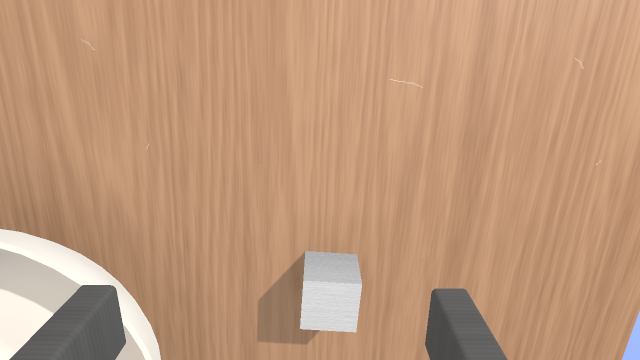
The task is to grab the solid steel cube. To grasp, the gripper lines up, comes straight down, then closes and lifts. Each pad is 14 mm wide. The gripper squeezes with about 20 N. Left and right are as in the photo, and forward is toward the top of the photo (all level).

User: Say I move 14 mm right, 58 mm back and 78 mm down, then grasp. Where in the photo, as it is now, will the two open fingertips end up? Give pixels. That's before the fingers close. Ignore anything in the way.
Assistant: (249, 308) and (403, 310)

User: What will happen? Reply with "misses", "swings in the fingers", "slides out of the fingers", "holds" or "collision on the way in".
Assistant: misses

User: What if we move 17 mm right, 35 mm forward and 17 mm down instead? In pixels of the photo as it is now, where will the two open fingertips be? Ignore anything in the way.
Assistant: (197, 158) and (489, 162)

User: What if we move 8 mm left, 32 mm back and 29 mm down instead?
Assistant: (154, 338) and (373, 340)
